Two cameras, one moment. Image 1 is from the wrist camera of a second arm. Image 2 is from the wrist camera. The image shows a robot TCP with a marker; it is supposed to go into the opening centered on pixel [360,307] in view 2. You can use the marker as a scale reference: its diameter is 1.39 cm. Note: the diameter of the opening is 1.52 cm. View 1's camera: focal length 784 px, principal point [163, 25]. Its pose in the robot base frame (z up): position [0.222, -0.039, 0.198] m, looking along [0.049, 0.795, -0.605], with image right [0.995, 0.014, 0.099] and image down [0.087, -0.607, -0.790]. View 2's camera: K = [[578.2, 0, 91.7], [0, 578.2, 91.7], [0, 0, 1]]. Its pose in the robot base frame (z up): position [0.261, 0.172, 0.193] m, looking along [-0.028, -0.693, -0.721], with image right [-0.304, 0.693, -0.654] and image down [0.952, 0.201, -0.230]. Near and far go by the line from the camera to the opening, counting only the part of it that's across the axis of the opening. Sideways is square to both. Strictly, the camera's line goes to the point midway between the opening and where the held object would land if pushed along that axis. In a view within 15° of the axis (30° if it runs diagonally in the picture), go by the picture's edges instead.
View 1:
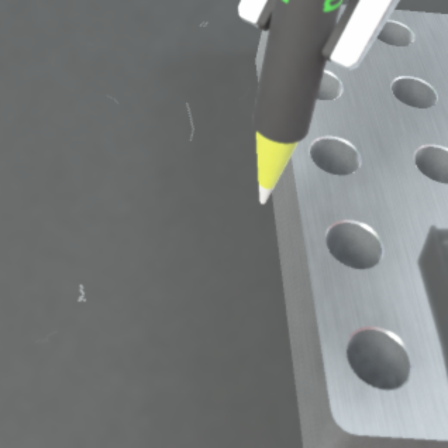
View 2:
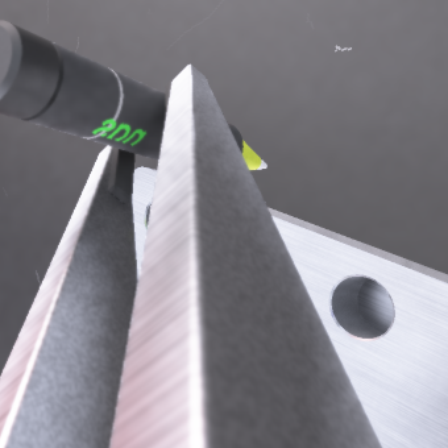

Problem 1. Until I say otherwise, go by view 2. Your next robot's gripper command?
Shift the marker 33 mm down in the image and 23 mm closer to the camera. Then slide it straight in.
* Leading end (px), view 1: [262, 201]
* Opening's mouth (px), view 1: [335, 155]
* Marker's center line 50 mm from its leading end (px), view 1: [296, 52]
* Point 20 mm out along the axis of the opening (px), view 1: [351, 107]
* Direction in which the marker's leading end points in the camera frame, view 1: [-0.08, 0.80, 0.59]
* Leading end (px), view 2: [264, 166]
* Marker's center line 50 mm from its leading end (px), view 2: [169, 130]
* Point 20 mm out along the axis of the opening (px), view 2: [333, 310]
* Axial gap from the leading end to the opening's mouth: 12 mm
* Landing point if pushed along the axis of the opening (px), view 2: [282, 171]
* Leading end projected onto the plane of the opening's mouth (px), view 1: [255, 230]

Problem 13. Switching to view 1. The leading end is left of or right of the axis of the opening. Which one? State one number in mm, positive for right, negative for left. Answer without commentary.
-15

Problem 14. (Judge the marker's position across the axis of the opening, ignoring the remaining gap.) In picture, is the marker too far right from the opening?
No
